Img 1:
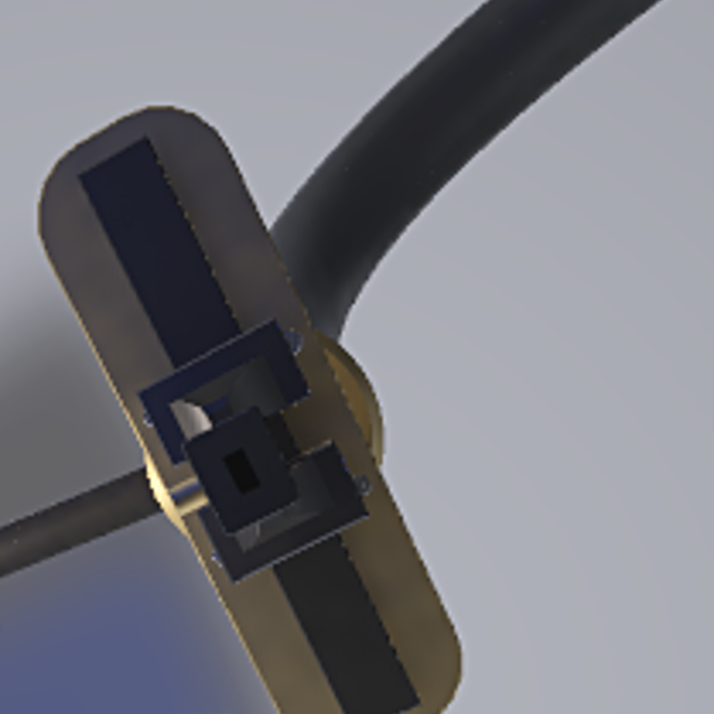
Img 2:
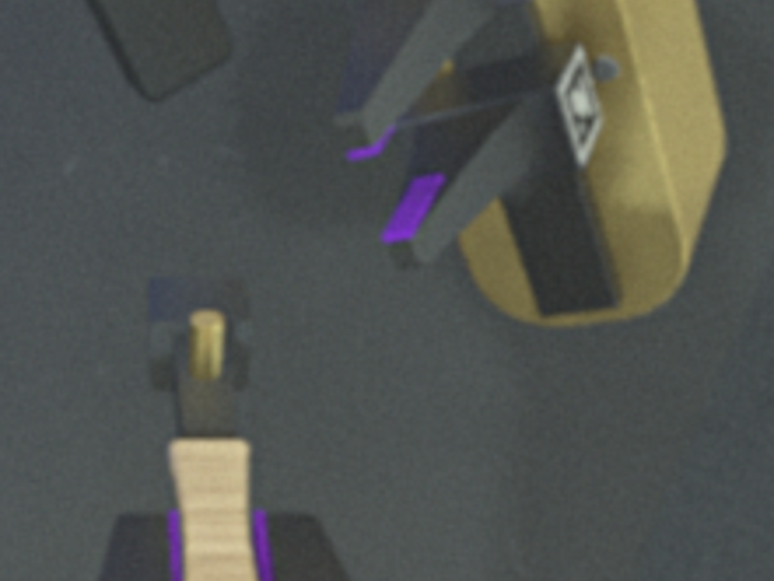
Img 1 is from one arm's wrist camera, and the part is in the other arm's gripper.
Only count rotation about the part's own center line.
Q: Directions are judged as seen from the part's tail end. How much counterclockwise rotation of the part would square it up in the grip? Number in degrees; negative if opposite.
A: 0.0

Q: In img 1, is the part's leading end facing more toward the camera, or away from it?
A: toward

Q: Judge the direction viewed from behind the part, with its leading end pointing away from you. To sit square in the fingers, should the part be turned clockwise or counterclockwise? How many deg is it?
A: 0.0°

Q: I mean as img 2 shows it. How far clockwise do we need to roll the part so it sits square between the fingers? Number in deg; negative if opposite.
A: 0.0

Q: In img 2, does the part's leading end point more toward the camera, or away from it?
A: away
